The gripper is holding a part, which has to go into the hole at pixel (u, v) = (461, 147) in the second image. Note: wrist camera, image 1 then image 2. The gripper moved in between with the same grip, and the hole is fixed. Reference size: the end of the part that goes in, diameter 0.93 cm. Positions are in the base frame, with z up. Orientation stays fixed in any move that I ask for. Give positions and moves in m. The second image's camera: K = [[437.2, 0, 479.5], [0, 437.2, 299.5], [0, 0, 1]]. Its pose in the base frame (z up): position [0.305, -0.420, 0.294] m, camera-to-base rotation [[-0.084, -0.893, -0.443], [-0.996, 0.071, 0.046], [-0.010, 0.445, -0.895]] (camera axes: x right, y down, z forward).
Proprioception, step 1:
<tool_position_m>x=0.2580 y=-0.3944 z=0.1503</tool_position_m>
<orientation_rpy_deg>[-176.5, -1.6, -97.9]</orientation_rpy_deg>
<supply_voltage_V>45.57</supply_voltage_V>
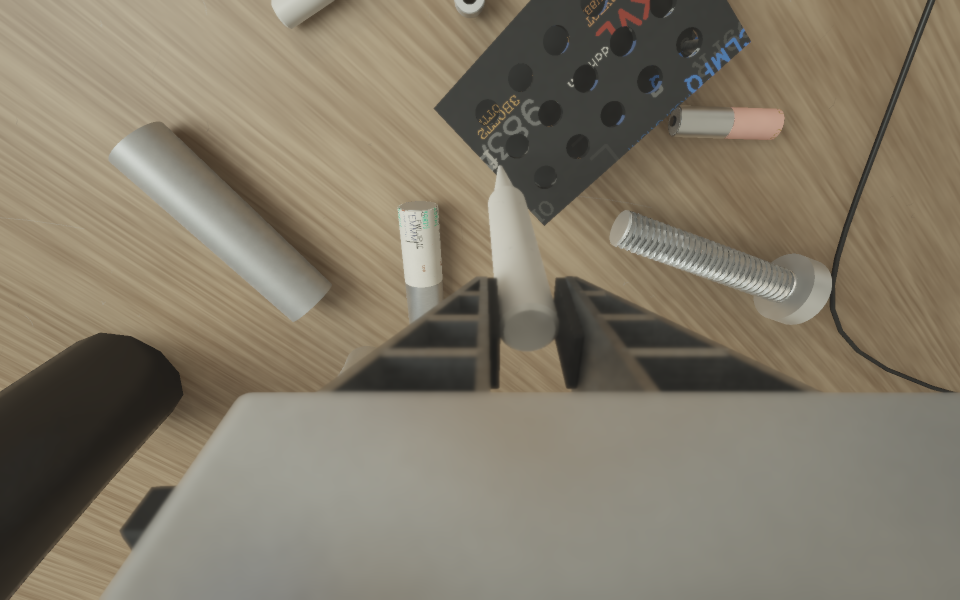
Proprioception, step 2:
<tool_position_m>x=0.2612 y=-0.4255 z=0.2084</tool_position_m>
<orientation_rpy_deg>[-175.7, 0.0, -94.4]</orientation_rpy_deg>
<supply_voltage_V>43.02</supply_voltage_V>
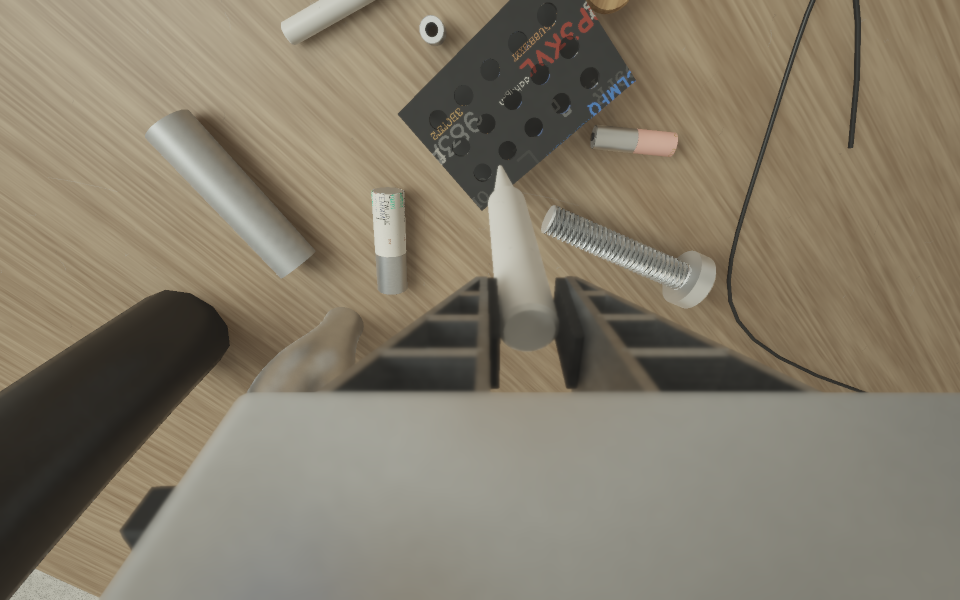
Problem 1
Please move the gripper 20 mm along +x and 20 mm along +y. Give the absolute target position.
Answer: x=0.2812 y=-0.4055 z=0.2084
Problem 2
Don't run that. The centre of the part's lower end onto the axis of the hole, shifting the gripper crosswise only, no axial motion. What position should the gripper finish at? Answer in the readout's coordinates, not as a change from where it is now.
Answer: x=0.2621 y=-0.4063 z=0.2084
